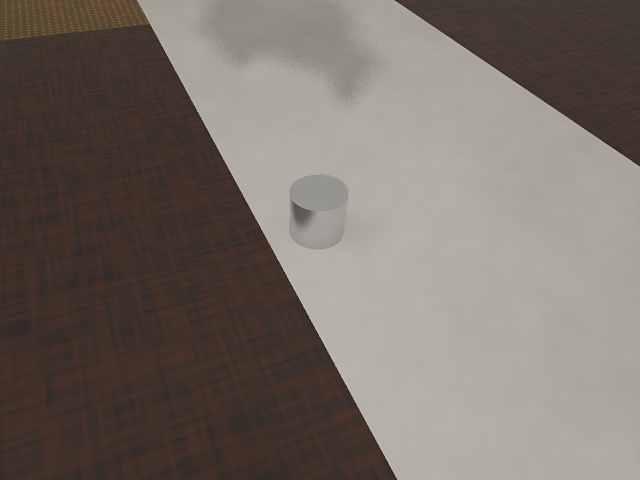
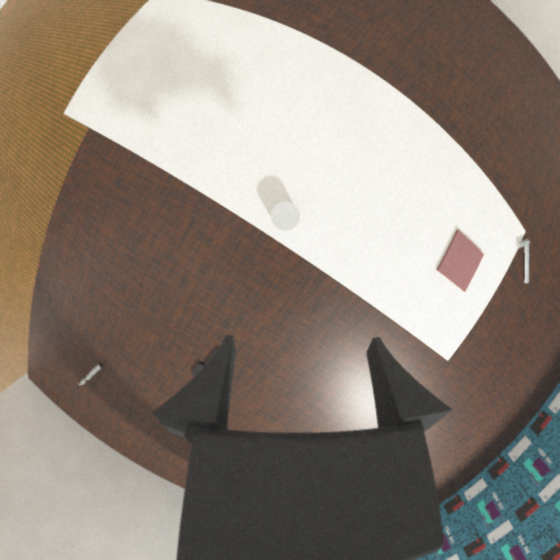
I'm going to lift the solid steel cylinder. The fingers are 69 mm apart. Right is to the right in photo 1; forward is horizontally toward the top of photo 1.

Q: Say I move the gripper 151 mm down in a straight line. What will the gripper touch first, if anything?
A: The table
